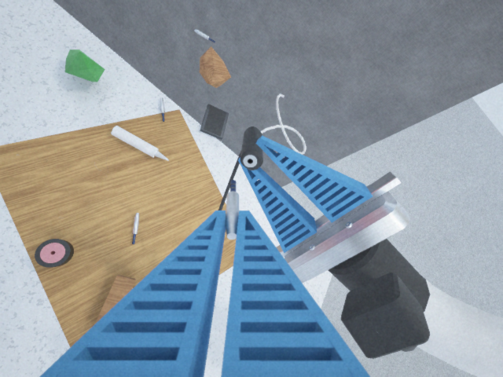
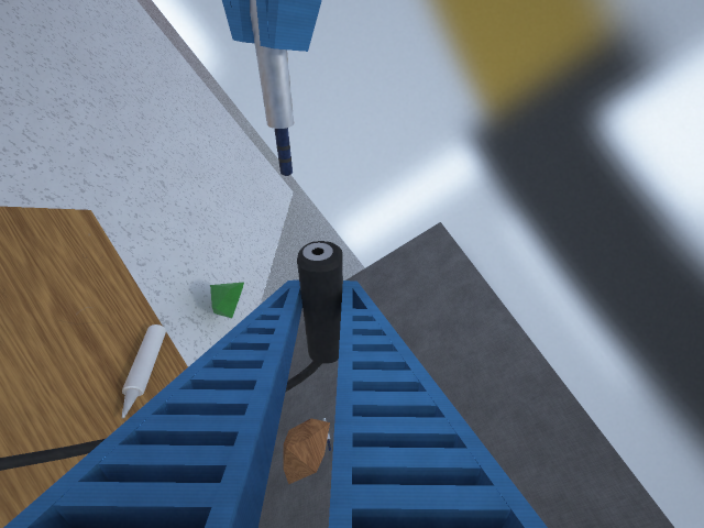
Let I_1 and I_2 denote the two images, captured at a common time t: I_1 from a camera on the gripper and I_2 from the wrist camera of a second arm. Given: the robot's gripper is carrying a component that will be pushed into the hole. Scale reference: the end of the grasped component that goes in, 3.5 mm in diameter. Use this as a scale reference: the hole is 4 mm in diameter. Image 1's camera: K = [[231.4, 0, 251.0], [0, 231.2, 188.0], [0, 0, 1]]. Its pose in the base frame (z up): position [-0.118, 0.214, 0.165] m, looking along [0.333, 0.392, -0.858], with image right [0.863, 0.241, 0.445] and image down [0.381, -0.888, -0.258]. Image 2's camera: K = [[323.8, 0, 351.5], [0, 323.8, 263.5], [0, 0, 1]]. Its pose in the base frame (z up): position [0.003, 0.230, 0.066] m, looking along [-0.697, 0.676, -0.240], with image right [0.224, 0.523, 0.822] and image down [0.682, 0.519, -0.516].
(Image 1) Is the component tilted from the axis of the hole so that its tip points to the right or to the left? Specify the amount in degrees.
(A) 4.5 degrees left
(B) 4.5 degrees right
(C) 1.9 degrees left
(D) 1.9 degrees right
A

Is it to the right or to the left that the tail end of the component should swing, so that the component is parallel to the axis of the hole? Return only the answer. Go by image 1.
Left

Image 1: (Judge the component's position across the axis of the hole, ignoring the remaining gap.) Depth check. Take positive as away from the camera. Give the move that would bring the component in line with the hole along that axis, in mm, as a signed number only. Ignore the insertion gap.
-3

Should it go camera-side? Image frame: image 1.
Yes.

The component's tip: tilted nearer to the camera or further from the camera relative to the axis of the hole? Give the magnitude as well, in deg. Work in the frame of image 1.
2.1 degrees nearer

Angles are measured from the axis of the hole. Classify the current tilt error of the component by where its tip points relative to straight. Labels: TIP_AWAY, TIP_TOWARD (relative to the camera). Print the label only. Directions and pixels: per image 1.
TIP_TOWARD

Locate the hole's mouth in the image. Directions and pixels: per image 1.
(250, 161)

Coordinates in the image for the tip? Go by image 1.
(233, 181)

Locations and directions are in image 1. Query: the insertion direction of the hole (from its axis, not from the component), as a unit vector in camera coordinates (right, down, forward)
[0.03, -0.55, 0.83]

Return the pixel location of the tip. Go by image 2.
(286, 173)

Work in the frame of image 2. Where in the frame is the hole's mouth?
(317, 251)

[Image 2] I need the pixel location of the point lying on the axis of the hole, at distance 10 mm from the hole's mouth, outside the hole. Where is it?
(315, 224)

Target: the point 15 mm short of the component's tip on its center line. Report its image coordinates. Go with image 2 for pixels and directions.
(280, 119)

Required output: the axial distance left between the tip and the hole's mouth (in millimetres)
23

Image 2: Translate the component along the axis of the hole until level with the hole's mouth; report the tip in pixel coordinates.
(295, 241)

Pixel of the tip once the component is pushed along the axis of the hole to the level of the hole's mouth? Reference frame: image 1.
(236, 163)
